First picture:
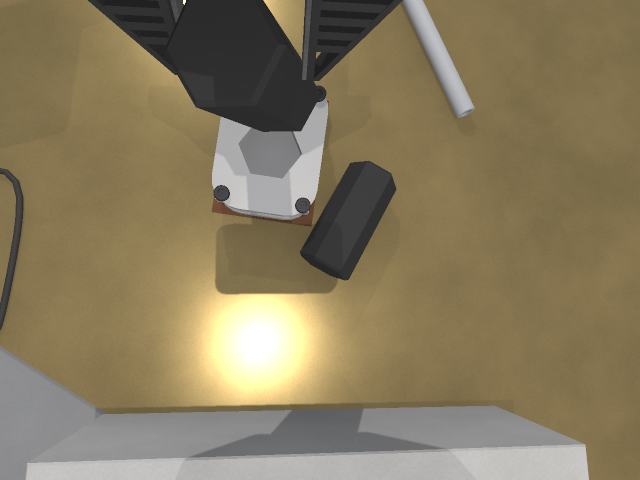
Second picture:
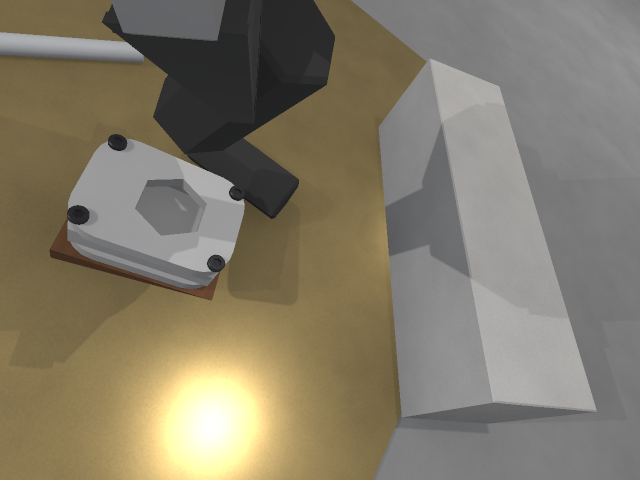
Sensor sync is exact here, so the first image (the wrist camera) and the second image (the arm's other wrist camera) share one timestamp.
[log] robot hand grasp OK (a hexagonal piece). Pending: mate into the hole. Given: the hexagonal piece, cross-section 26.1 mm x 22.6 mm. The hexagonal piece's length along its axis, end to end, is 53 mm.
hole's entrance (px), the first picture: [270, 148]
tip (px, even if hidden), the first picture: [282, 96]
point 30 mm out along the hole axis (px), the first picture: [269, 126]
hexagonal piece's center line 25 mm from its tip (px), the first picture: [260, 78]
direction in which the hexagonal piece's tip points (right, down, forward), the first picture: [0.15, -0.16, 0.98]
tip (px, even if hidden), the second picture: [193, 117]
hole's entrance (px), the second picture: [172, 206]
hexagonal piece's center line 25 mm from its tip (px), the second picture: [231, 84]
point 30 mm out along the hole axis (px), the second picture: [191, 164]
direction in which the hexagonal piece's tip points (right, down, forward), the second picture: [-0.63, 0.12, 0.76]
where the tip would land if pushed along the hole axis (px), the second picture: [163, 193]
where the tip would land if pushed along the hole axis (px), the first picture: [280, 139]
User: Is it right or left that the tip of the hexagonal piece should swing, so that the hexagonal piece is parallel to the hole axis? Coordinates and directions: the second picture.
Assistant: right
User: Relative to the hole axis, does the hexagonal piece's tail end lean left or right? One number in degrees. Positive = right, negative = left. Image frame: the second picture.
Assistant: 14
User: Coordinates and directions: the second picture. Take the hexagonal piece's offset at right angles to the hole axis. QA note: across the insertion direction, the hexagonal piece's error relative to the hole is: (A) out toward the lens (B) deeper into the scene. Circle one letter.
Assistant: B
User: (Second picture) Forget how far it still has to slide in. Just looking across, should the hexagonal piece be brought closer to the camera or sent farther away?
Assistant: closer
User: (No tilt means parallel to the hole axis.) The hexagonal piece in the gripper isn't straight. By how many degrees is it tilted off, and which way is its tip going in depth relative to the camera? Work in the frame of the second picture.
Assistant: 13°, tip away from the camera
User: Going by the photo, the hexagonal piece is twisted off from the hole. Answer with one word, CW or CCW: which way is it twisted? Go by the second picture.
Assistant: CCW
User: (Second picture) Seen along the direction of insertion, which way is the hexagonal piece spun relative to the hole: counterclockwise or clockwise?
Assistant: It's spun counterclockwise.
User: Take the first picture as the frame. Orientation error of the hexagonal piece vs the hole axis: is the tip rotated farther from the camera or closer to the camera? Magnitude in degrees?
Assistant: 12 deg farther
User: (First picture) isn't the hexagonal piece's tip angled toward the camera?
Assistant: no
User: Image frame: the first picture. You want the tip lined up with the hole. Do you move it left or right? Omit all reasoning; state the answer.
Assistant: left
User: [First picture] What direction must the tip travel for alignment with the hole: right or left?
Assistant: left
